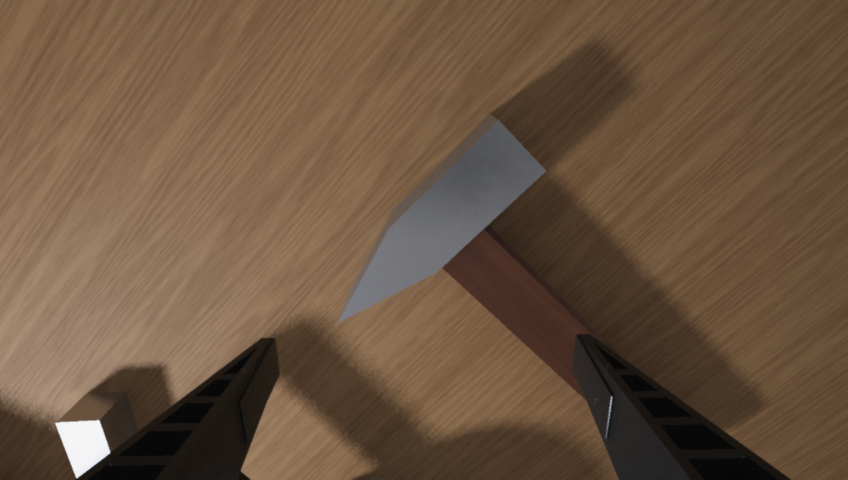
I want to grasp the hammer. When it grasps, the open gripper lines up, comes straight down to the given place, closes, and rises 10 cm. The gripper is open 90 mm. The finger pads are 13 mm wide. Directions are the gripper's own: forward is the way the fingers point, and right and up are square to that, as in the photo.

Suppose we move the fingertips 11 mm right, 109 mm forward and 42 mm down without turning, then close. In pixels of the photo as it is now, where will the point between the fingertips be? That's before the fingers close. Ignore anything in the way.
[445, 310]

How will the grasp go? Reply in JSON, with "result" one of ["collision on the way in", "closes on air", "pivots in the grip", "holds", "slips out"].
{"result": "collision on the way in"}

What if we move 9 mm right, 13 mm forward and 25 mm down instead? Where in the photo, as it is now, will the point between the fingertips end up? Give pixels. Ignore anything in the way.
[451, 396]

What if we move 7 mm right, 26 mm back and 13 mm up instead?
[453, 366]

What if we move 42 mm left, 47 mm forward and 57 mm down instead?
[329, 410]

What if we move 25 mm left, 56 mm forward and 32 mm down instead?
[369, 347]

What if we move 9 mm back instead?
[425, 370]

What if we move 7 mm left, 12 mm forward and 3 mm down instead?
[405, 343]

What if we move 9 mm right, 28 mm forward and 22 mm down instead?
[450, 364]

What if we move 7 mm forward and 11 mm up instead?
[425, 310]
